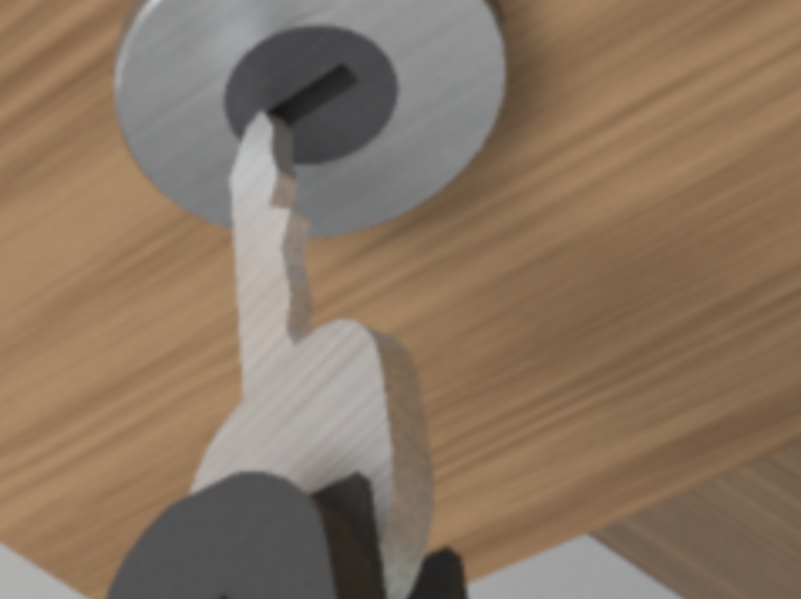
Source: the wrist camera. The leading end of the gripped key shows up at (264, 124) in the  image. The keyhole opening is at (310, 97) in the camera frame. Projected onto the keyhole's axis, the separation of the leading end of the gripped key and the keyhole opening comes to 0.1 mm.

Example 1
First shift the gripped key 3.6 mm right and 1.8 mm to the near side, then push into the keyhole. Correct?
Not yet. Twist the gripped key 19 degrees clockwise, as seen from its tail end. Then make that move, and push it straight in.

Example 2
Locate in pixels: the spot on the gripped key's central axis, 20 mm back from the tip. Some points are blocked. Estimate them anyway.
(279, 318)

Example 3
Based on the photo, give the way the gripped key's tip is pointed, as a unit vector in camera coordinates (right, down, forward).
[0.00, -0.79, 0.61]

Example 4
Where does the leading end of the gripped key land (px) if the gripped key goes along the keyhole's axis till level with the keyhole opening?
(264, 123)

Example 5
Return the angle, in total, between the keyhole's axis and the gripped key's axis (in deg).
0
